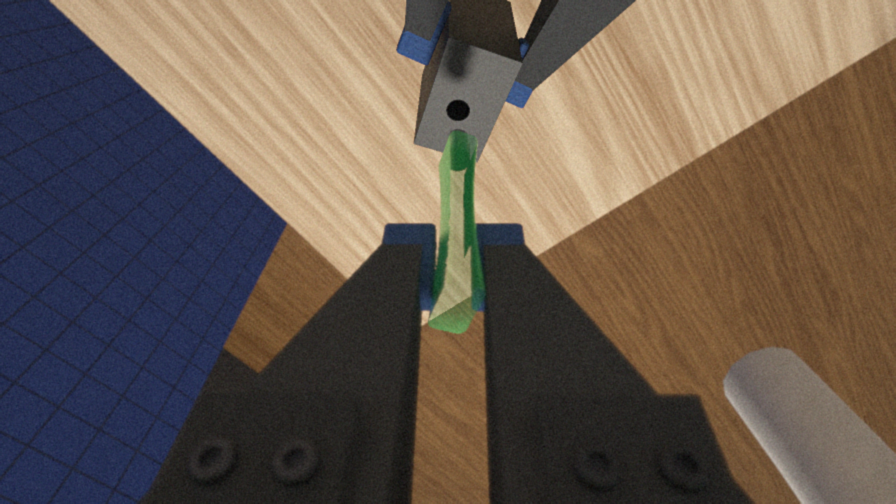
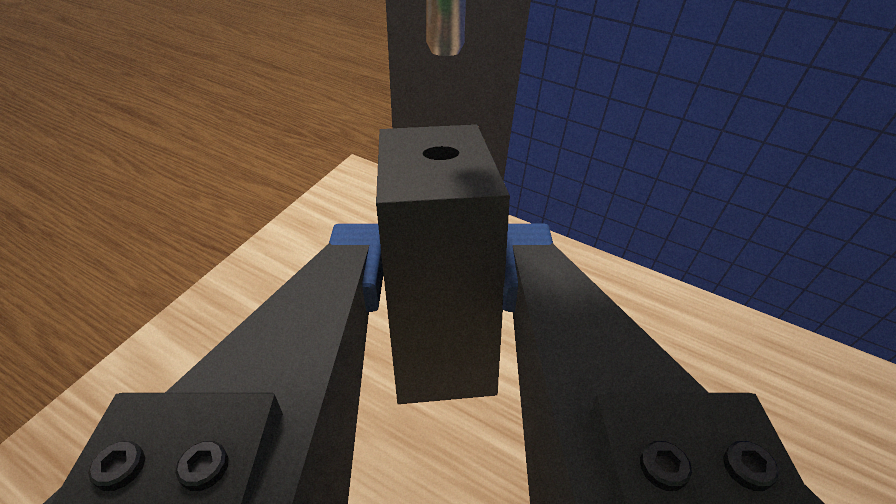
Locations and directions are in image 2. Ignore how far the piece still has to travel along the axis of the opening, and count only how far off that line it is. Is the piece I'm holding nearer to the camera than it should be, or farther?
It's nearer than it should be.

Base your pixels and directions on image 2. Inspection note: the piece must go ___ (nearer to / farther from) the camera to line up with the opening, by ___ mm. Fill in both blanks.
Farther from, 2.5 mm

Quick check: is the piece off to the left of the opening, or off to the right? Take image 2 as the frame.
It's off to the right.

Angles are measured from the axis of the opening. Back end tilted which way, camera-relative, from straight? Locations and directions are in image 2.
Toward the camera.

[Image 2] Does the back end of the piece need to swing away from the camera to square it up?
Yes
